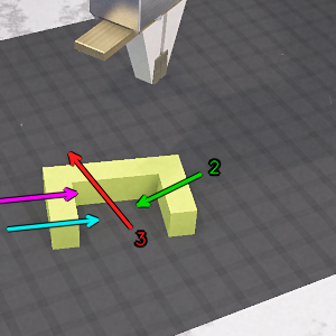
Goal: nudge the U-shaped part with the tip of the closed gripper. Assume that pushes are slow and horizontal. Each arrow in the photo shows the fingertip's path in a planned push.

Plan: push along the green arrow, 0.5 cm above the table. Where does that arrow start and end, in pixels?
From (200, 174) to (138, 204)

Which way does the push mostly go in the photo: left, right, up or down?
left

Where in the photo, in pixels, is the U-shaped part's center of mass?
(116, 193)

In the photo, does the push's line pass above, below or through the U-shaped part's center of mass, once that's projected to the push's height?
Below it

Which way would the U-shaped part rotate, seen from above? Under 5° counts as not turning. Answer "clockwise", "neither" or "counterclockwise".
clockwise
